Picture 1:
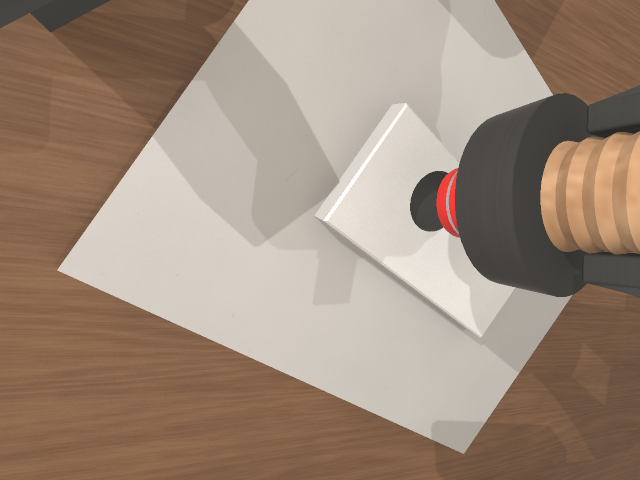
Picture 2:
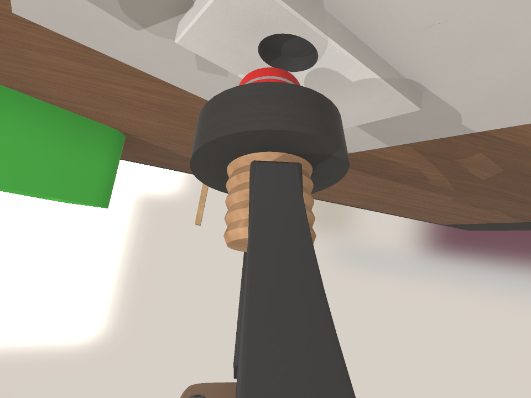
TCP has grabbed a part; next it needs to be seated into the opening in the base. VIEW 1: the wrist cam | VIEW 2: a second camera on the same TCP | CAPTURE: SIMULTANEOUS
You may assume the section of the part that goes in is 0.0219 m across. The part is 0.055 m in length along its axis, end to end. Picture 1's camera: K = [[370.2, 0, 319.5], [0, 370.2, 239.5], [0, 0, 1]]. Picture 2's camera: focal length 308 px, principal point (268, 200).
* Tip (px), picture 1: (459, 203)
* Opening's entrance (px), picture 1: (435, 201)
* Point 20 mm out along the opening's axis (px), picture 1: (478, 212)
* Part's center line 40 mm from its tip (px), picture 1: (610, 194)
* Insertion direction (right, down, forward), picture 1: [-0.39, -0.26, 0.89]
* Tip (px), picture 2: (269, 89)
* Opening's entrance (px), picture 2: (287, 54)
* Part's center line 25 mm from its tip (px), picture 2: (269, 153)
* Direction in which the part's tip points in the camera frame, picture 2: [0.00, -0.94, 0.34]
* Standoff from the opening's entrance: 0.016 m
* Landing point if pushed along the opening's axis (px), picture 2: (276, 48)
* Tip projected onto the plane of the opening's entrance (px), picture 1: (427, 195)
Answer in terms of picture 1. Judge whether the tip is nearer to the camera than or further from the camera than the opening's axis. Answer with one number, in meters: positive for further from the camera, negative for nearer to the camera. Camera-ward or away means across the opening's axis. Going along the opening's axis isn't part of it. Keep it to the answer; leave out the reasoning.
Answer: -0.005
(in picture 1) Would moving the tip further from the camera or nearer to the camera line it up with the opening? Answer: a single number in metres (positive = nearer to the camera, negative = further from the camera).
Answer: -0.005
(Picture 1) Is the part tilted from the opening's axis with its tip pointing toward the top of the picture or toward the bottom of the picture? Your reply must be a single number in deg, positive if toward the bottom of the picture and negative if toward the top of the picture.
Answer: 14
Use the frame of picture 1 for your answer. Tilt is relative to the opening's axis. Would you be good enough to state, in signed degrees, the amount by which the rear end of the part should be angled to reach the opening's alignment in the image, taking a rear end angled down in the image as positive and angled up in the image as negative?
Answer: +14°
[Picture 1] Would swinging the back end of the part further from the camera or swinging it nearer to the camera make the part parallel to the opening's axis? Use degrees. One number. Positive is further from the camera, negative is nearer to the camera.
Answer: -7
